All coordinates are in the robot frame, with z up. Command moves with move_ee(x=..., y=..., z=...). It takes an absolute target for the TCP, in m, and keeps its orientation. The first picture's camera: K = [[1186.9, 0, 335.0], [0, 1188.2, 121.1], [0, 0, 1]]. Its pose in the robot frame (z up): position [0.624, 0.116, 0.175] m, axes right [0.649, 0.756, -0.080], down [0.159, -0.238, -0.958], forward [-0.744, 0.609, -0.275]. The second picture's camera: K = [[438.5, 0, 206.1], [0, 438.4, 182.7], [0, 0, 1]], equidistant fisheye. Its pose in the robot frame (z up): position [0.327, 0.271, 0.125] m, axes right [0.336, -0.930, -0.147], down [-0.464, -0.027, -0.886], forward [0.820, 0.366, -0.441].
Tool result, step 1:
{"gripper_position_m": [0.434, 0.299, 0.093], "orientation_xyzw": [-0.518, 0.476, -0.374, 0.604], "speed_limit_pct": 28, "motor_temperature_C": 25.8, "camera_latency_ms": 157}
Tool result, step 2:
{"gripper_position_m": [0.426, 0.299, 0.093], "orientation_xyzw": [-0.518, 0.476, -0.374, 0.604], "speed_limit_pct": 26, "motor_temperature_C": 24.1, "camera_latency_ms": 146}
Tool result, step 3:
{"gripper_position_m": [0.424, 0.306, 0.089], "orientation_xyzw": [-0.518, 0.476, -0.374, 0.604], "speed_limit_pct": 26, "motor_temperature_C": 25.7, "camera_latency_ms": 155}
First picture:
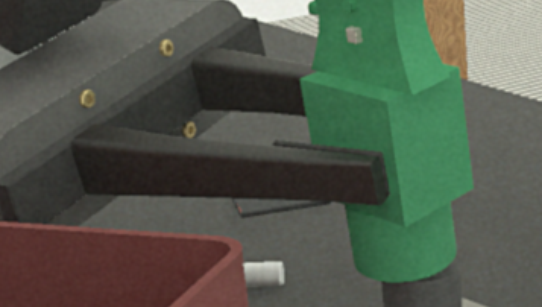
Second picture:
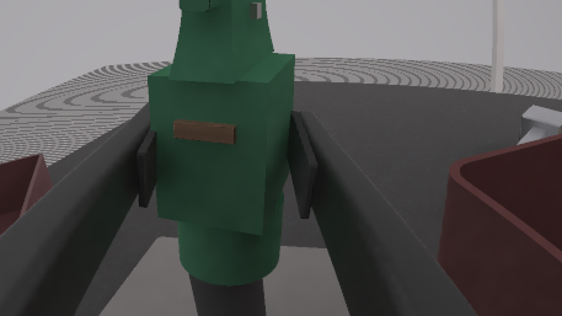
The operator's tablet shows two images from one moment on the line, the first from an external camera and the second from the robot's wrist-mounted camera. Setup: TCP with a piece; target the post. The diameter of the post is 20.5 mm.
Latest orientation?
[-0.518, 0.476, -0.374, 0.604]
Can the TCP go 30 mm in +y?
move_ee(x=0.424, y=0.336, z=0.089)
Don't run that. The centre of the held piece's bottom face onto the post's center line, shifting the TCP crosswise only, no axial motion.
move_ee(x=0.426, y=0.309, z=0.089)
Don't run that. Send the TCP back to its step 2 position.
move_ee(x=0.426, y=0.299, z=0.093)
